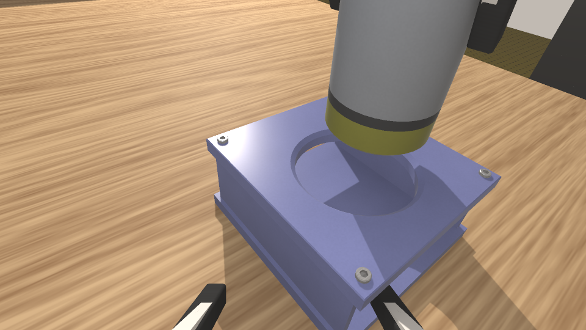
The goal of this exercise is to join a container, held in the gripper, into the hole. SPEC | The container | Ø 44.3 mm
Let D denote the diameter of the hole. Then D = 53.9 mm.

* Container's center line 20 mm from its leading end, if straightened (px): (387, 82)
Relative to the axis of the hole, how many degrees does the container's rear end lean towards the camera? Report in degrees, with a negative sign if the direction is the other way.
+3
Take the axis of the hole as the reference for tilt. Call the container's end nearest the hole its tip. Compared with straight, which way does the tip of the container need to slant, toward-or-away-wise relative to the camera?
Toward the camera
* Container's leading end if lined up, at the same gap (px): (363, 138)
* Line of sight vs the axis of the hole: 52°
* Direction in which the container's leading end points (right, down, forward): [-0.05, 0.74, 0.67]
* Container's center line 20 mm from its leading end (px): (386, 83)
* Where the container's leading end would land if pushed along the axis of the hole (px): (368, 150)
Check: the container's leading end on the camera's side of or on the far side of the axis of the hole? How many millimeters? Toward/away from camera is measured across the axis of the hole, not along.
12 mm to the far side
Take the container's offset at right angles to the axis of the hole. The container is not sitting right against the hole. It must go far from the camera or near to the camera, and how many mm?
Near to the camera, by 12 mm.
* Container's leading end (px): (375, 125)
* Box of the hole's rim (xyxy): [295, 130, 419, 212]
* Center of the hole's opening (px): (356, 165)
